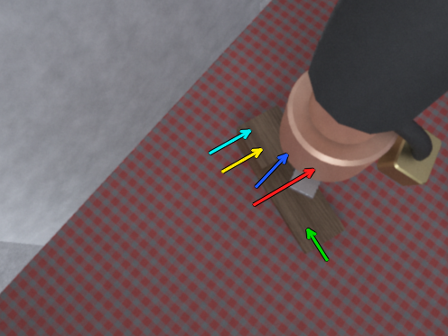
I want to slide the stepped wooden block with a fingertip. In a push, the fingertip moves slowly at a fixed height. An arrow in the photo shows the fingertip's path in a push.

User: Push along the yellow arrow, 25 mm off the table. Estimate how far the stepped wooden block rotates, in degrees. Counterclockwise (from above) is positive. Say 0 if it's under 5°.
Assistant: -25
